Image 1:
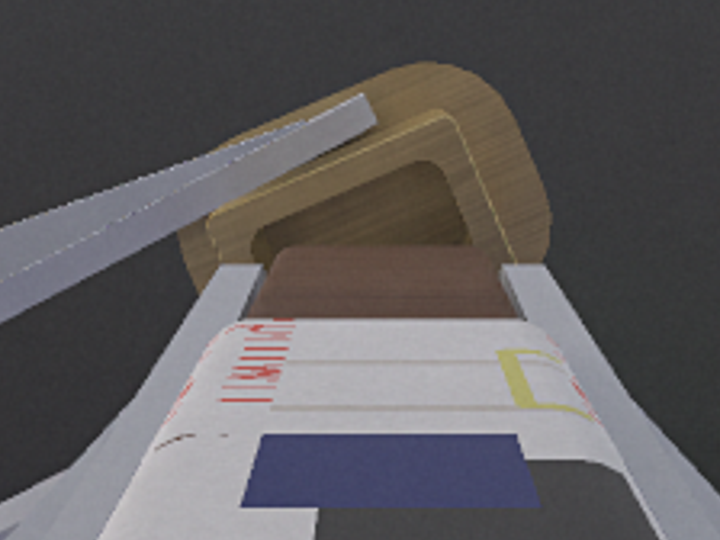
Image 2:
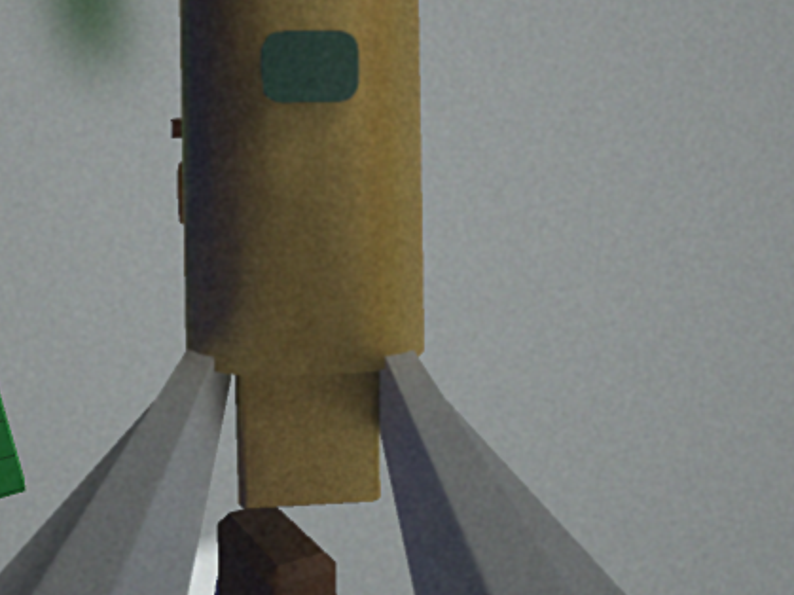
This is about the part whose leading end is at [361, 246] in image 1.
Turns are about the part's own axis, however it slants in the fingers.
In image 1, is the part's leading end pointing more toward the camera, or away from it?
Toward
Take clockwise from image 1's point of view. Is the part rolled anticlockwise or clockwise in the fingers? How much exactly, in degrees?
Clockwise, 4 degrees
